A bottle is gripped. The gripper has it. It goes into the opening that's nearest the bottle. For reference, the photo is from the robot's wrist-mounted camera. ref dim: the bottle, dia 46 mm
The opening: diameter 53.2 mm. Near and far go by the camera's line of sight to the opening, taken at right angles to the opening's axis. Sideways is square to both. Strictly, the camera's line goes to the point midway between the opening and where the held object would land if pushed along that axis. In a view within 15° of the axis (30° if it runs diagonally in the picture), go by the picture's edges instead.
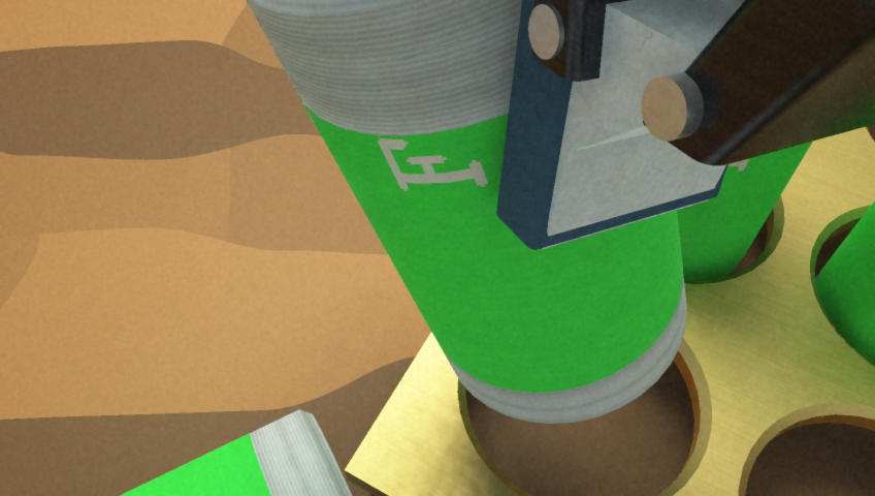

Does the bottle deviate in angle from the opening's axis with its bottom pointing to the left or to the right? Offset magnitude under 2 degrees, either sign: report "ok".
Right

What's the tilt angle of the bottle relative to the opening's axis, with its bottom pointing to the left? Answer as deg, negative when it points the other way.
-19

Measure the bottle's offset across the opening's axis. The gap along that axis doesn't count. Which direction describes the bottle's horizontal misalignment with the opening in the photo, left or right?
Left

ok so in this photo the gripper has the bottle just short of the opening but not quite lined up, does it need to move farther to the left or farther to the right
farther to the right

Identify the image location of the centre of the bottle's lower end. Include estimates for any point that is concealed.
x=561, y=318

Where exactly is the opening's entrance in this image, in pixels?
x=583, y=389

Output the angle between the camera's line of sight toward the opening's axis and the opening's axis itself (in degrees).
26 degrees

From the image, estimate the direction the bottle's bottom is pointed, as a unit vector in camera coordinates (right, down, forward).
[0.31, 0.63, 0.71]

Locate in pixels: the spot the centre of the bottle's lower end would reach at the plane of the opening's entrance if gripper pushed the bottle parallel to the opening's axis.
x=541, y=388

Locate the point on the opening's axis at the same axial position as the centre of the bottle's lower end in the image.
x=610, y=320

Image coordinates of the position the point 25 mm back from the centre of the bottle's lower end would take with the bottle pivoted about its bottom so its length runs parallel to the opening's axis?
x=582, y=242

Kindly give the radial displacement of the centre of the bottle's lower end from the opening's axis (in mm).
9.3 mm
